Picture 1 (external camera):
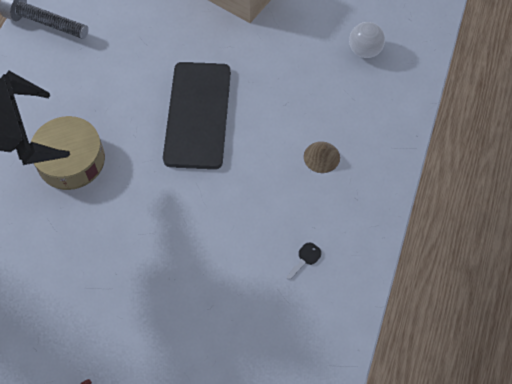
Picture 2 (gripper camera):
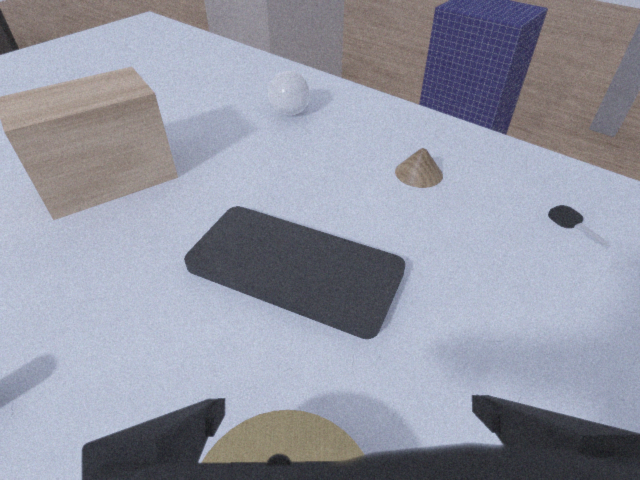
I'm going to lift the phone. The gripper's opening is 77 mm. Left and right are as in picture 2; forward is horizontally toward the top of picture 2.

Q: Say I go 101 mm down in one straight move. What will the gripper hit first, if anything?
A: The can
